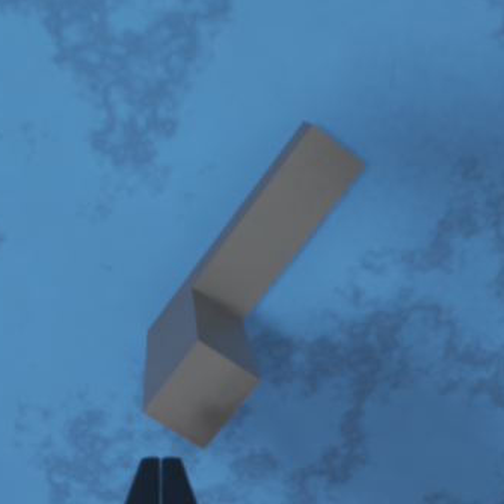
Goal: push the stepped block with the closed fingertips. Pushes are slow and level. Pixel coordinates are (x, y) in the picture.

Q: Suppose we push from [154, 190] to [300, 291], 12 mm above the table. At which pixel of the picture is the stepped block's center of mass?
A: [225, 302]

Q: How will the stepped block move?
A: It slides, and turns clockwise by about 50° (seen from above).
